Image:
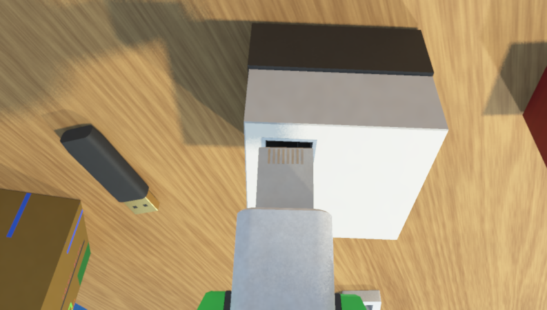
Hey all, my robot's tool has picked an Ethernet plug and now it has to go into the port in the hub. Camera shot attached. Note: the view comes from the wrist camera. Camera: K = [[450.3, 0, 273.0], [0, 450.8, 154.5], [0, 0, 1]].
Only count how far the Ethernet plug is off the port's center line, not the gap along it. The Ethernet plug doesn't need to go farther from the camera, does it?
Yes, it does.

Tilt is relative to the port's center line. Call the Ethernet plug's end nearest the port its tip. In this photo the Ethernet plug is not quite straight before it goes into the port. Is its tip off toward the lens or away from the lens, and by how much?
Toward the lens, 12°

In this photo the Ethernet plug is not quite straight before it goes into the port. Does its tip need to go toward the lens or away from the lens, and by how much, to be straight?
Away from the lens, 12°

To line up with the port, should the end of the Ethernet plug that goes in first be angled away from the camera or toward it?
away

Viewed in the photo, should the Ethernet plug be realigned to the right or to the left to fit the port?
Right

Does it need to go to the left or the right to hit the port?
right

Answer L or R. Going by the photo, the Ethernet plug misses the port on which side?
L
